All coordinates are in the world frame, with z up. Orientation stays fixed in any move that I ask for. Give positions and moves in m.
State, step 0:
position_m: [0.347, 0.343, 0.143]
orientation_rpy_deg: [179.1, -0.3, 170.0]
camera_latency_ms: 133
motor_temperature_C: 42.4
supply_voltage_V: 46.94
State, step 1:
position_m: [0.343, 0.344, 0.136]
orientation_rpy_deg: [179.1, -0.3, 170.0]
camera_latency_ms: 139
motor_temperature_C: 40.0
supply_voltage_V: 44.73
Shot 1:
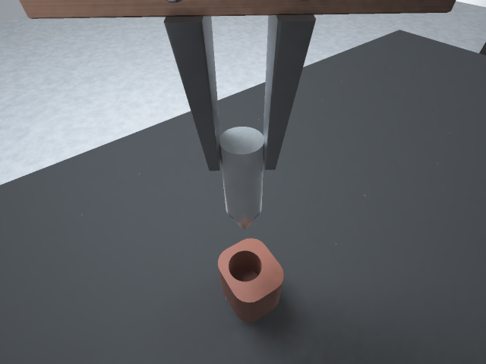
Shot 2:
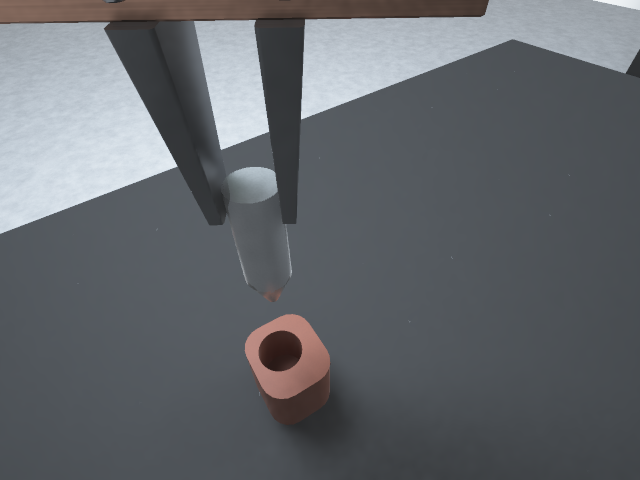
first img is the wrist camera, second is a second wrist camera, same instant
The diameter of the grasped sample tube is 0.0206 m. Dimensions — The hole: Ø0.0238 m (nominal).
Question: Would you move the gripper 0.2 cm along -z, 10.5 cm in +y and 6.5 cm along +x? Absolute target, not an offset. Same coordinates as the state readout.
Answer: [0.408, 0.449, 0.134]
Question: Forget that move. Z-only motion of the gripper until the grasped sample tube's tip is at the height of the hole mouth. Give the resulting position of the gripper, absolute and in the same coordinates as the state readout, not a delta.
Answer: [0.343, 0.344, 0.095]
